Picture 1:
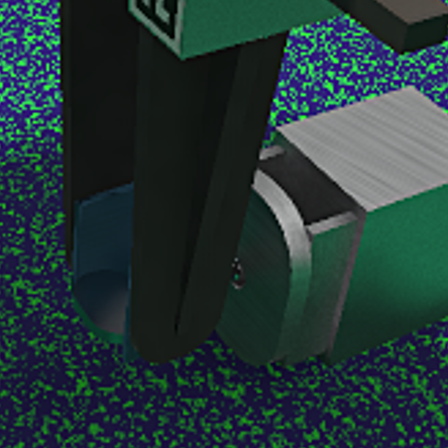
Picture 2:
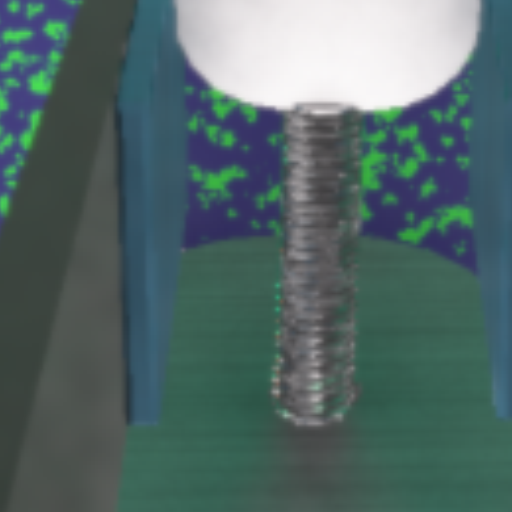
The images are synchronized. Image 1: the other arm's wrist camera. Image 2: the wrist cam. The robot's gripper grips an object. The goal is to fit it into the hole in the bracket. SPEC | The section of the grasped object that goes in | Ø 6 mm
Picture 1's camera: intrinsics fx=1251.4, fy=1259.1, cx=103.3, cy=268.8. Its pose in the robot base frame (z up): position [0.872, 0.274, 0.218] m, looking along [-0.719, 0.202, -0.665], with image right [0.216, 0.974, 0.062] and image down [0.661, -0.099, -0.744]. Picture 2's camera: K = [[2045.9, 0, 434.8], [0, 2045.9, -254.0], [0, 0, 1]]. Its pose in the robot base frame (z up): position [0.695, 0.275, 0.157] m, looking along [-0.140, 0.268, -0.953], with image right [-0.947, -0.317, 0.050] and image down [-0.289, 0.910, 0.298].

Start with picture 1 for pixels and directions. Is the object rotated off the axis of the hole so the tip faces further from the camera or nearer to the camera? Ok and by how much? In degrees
1° nearer

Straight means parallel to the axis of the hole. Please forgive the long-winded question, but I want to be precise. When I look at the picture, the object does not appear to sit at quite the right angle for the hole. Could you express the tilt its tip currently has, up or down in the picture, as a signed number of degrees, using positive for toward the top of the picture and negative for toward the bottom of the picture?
-2°

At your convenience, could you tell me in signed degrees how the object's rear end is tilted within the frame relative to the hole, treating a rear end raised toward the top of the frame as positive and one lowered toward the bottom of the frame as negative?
+2°

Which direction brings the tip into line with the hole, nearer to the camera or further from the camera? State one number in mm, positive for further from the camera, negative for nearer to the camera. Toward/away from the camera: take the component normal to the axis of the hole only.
+2.2

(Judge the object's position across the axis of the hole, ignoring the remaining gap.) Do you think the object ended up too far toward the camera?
Yes
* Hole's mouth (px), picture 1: (236, 274)
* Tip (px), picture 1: (235, 266)
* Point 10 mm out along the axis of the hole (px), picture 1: (200, 287)
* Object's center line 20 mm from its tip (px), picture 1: (161, 290)
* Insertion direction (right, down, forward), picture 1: [0.86, -0.29, 0.41]
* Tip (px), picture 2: (313, 402)
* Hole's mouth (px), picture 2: (314, 389)
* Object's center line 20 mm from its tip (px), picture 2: (322, 163)
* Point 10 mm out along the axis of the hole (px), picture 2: (314, 273)
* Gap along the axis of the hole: 0.8 mm
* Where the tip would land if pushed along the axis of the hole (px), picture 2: (313, 412)
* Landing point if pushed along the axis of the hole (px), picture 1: (238, 265)
